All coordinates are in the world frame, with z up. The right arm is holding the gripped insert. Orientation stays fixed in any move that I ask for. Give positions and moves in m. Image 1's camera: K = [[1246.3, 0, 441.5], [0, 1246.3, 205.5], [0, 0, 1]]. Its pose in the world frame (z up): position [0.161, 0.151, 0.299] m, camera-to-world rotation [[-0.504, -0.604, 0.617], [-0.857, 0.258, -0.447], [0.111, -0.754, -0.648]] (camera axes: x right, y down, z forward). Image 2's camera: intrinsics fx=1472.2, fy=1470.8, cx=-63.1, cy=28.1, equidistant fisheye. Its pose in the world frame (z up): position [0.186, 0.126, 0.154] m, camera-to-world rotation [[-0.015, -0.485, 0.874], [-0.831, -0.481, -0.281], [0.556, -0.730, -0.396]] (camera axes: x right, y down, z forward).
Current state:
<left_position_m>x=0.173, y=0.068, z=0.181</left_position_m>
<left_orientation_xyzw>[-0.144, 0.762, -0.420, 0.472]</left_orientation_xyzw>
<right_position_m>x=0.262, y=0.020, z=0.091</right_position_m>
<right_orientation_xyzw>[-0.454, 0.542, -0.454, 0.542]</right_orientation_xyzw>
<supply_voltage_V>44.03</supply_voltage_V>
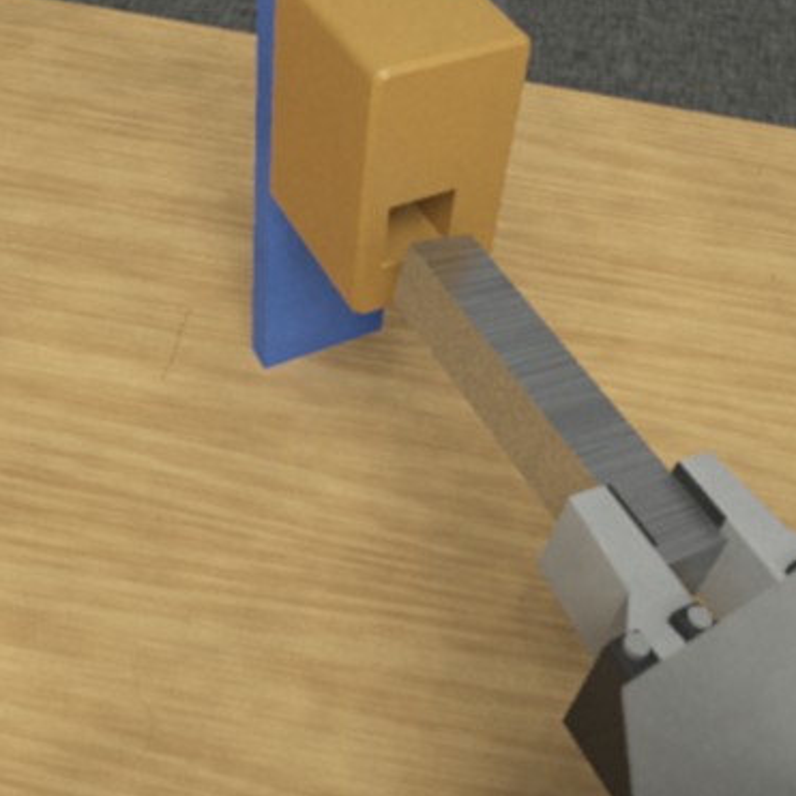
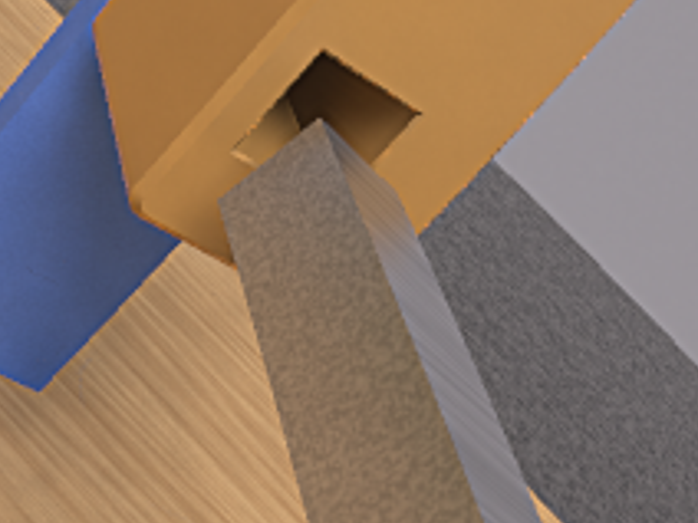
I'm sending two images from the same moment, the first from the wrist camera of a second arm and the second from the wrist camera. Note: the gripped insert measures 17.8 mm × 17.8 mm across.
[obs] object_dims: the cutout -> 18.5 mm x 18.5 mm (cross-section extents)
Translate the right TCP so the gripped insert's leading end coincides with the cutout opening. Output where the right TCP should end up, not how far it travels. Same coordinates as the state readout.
x=0.269, y=0.020, z=0.097
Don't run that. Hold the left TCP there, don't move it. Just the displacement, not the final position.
x=0.000, y=0.000, z=0.000
